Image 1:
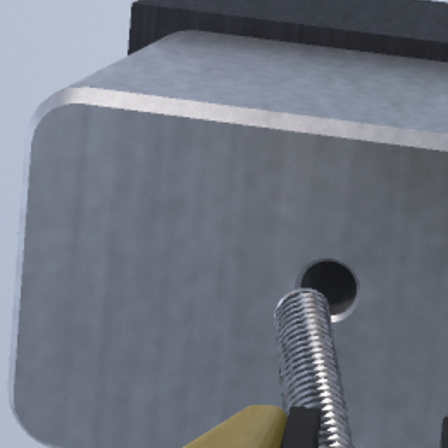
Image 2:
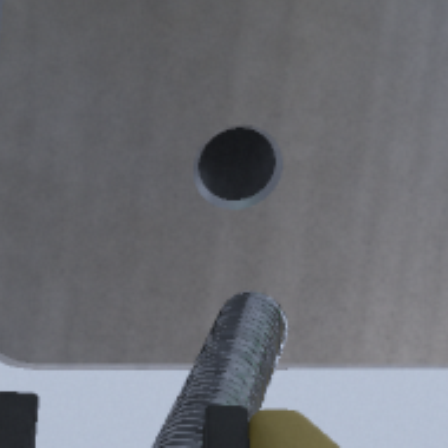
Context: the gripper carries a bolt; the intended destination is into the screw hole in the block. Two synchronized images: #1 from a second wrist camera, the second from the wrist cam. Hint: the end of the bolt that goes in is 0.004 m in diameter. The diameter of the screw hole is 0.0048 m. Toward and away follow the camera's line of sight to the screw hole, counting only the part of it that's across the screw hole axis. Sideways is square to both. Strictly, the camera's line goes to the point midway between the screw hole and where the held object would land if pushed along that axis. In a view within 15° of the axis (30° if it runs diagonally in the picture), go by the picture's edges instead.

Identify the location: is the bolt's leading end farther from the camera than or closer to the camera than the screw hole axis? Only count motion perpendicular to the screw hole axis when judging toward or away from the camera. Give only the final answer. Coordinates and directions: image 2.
farther

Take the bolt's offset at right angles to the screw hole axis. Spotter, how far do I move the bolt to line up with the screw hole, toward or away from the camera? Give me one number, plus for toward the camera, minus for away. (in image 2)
+3.2 mm

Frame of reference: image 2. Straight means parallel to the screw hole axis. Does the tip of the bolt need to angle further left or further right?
Further left

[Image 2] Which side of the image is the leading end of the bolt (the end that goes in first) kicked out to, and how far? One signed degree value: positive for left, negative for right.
-15°

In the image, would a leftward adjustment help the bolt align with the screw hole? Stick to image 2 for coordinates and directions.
No

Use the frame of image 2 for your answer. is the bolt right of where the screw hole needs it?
no

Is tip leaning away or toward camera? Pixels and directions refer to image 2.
away

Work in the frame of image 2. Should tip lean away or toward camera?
toward
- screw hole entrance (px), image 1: (327, 290)
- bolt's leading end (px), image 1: (301, 310)
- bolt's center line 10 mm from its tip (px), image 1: (313, 402)
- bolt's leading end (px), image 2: (253, 325)
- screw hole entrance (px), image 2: (238, 167)
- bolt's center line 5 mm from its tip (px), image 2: (235, 365)
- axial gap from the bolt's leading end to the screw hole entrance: 11.4 mm
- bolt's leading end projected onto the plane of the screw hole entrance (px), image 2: (225, 222)
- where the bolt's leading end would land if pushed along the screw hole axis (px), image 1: (336, 249)
